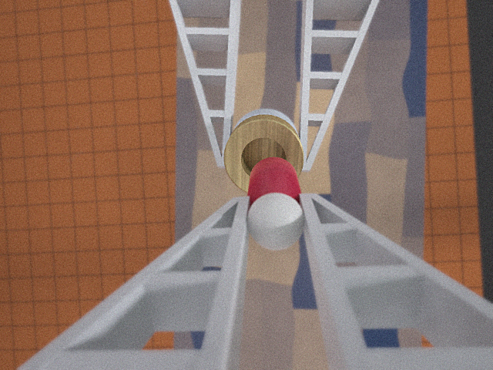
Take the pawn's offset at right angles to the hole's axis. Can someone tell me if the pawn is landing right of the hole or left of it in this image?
It's landing right of it.
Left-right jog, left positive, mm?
3.2 mm
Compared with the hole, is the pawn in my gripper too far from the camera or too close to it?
It's too far from the camera.
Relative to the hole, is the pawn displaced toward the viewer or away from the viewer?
Away from the viewer
